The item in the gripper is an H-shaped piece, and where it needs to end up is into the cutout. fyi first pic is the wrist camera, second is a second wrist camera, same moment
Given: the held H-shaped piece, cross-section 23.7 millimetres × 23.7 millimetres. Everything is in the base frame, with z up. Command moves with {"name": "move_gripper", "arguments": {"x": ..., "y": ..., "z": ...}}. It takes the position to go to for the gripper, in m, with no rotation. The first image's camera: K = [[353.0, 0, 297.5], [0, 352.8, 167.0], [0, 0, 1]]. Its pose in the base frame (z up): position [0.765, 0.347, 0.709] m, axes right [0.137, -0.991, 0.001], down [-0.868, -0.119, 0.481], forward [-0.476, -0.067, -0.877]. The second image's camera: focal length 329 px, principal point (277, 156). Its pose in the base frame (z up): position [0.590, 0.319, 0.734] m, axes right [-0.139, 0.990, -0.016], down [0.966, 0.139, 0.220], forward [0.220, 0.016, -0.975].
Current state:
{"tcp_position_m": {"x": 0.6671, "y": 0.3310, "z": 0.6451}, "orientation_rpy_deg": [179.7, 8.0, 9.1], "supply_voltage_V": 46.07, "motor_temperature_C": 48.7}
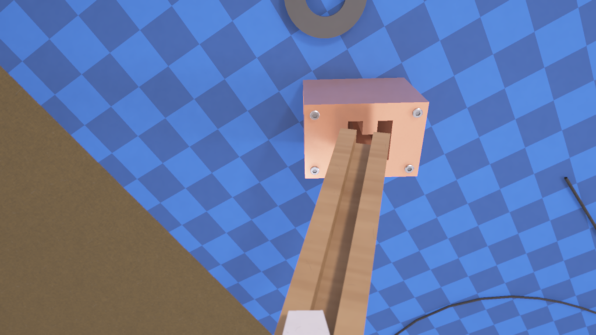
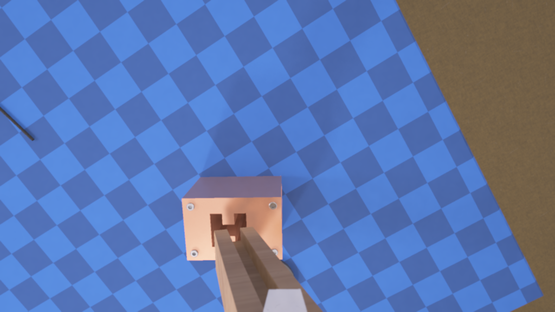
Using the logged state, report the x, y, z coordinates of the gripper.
{"x": 0.6671, "y": 0.3310, "z": 0.6451}
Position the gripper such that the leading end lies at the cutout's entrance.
{"name": "move_gripper", "arguments": {"x": 0.6649, "y": 0.3244, "z": 0.6274}}
